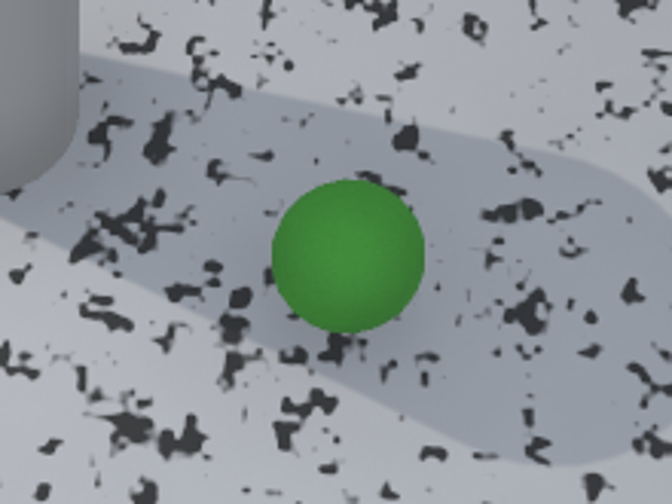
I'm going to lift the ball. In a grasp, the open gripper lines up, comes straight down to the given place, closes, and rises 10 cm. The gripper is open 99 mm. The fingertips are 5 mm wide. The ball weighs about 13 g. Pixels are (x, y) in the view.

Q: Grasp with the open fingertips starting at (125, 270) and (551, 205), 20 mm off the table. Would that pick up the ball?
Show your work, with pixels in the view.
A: Way in: clear.
The fingers overlap it by 15 mm from their tips.
Width at the pads: 33 mm
Once gripped, the pads press on it about 15° from head-on.
Weight: about 13 g
Center of mass: (347, 257), 4 mm horizontally from the middle of where it's gripped
The pads can hold that.
Answer: Yes
